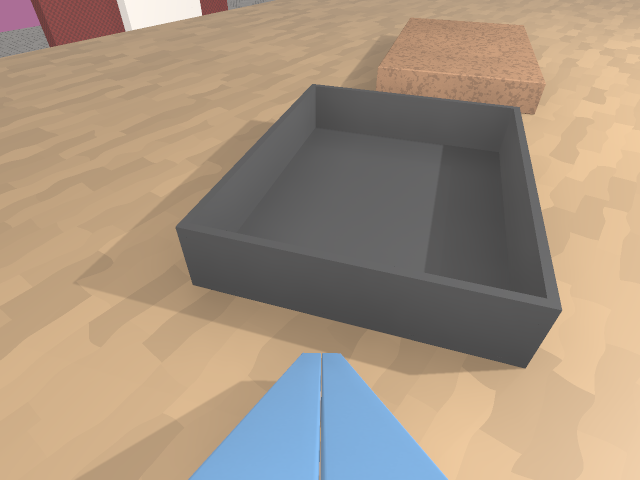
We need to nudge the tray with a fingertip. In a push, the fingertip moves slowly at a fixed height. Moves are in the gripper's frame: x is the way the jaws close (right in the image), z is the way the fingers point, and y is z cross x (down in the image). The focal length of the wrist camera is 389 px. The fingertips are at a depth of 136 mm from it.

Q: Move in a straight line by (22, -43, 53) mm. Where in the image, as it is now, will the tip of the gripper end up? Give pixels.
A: (367, 247)

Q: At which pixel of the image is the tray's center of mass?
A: (383, 191)

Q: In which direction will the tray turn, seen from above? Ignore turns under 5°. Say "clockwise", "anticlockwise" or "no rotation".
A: no rotation

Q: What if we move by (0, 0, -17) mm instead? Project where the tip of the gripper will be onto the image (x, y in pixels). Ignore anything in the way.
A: (320, 397)

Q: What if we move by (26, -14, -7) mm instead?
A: (399, 344)
